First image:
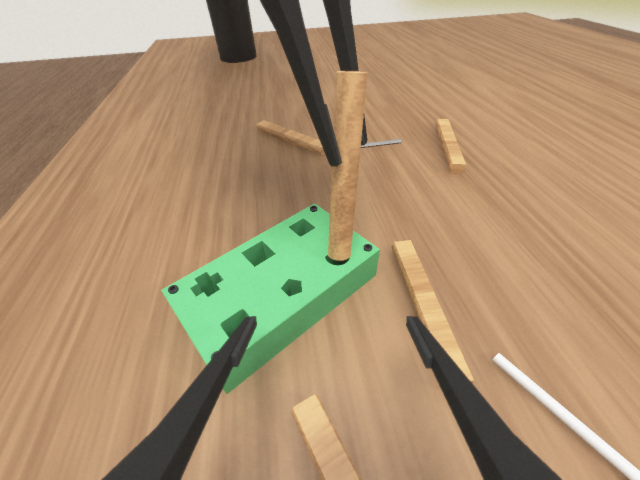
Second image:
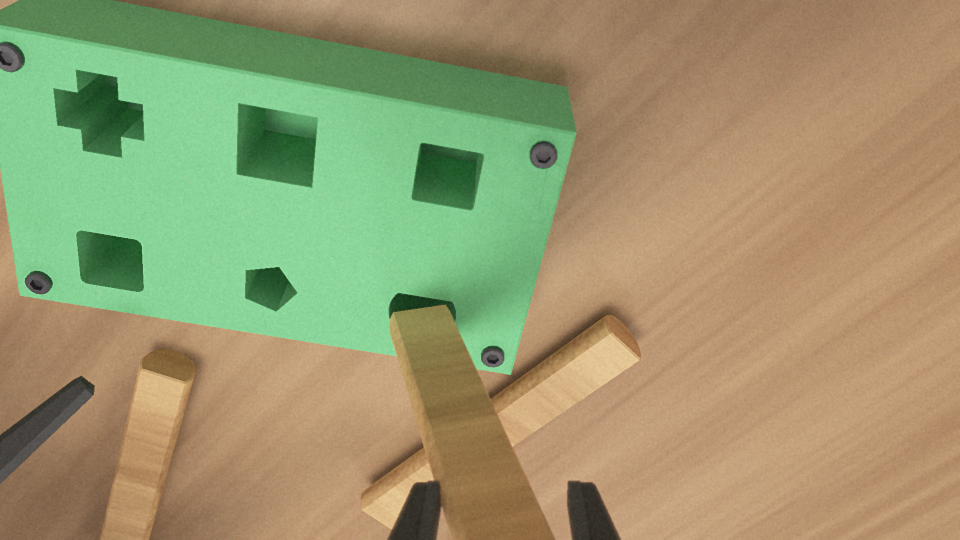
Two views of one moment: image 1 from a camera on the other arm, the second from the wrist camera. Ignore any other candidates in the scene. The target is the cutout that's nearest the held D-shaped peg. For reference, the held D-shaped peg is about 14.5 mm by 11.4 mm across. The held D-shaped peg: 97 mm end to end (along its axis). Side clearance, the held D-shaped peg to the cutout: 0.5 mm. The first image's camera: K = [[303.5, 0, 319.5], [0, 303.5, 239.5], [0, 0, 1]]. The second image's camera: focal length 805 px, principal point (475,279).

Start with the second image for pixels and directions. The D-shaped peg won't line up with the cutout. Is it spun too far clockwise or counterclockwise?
It's spun 12° too far counterclockwise.

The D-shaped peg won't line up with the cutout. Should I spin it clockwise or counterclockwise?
Spin it 12° clockwise.

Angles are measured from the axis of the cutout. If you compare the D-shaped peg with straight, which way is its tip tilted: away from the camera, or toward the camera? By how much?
Away from the camera, 10 degrees

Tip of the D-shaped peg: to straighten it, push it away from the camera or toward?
Toward
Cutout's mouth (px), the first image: (337,255)
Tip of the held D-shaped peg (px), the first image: (338,254)
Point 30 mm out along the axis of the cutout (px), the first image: (338,219)
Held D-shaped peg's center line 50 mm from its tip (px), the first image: (344,173)
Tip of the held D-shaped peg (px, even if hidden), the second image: (420,323)
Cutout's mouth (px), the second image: (422,313)
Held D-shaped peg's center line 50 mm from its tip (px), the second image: (471,457)
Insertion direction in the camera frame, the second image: [0.03, -0.54, 0.84]
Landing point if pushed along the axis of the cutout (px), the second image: (421,318)
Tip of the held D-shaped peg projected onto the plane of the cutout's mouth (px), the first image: (338,256)

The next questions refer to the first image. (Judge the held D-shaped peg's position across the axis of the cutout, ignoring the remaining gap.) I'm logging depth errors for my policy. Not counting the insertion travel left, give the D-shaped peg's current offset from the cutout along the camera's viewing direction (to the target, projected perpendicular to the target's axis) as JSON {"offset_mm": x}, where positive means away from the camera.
{"offset_mm": -1}

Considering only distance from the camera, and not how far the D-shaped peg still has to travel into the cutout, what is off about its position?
It is too close to the camera

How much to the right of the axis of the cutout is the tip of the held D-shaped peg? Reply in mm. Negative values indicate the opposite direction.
+1

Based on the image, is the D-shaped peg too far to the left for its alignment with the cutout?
No

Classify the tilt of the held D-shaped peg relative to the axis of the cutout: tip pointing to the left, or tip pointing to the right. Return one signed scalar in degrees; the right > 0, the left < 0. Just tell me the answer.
-2

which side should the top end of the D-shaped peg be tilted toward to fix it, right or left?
left
